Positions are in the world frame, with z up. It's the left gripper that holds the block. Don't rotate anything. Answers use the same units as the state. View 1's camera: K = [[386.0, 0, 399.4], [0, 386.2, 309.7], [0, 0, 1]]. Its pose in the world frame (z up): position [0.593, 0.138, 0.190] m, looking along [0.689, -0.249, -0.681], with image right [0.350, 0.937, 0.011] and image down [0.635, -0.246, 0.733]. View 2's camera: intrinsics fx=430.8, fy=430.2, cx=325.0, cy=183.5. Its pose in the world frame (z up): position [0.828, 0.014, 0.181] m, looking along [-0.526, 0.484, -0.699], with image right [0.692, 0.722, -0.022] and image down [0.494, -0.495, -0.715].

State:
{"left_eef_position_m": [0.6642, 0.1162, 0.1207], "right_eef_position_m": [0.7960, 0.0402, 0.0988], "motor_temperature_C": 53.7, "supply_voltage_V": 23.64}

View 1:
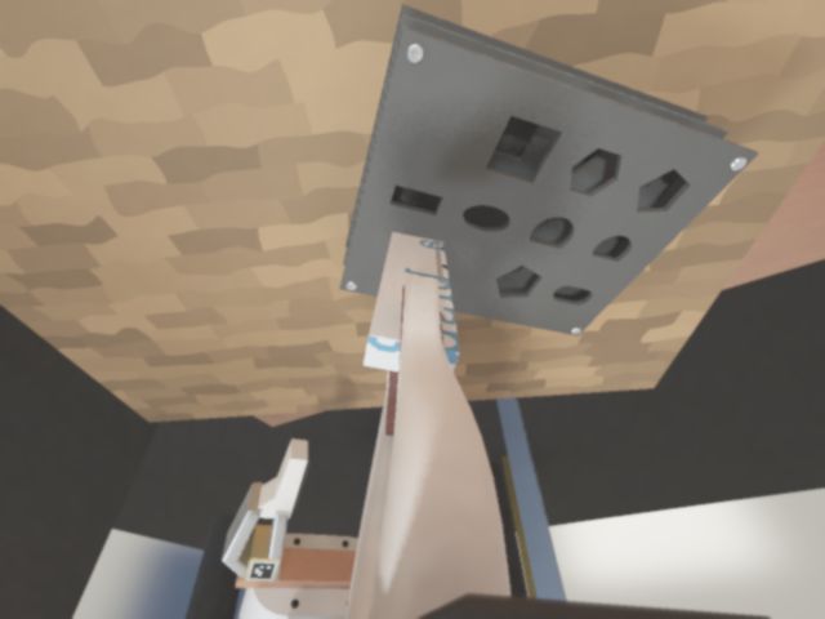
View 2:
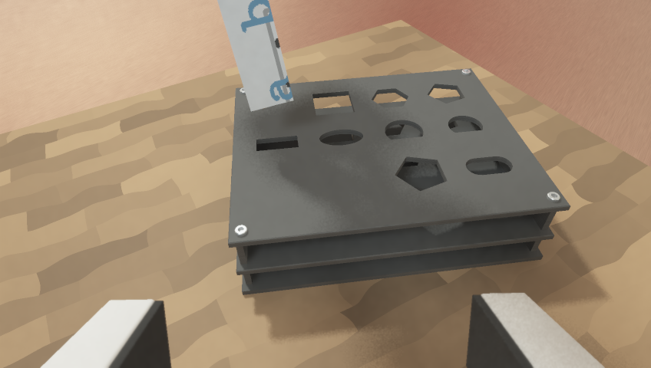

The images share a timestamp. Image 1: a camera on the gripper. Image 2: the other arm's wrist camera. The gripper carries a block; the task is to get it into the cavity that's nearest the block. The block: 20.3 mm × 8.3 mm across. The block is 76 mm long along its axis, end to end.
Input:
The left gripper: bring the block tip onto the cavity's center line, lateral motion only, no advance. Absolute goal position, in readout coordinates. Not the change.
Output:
[0.6608, 0.1188, 0.1207]
